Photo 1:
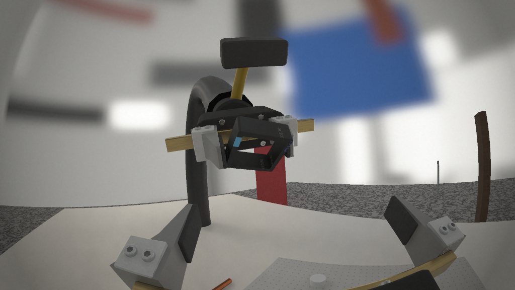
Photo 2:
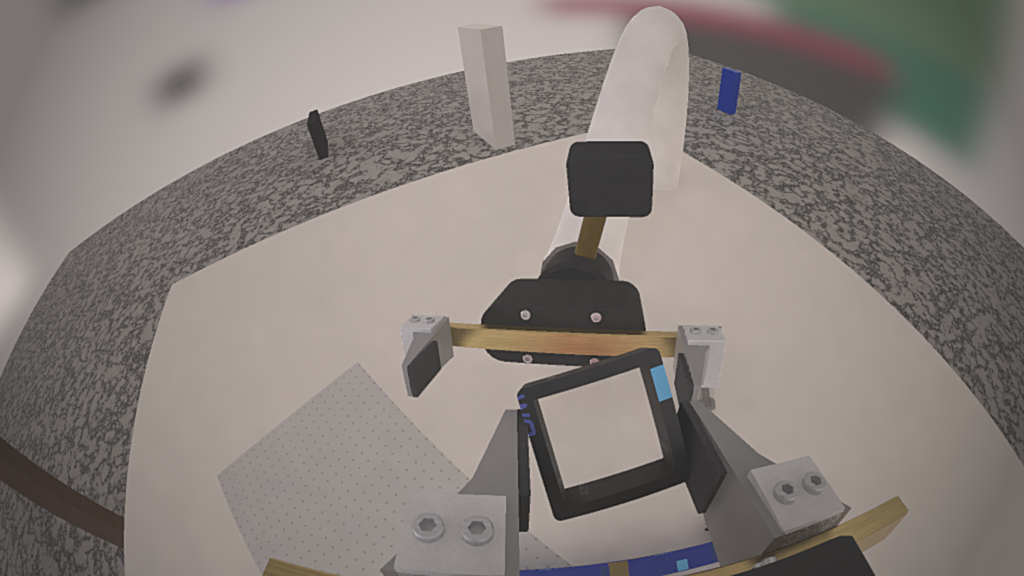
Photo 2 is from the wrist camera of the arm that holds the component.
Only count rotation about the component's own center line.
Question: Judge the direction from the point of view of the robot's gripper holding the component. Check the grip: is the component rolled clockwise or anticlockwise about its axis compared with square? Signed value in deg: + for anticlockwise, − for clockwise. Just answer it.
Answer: 16.4
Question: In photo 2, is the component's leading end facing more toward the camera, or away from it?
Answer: Away
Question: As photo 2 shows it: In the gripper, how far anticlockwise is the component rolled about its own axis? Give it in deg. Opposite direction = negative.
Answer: 16.4
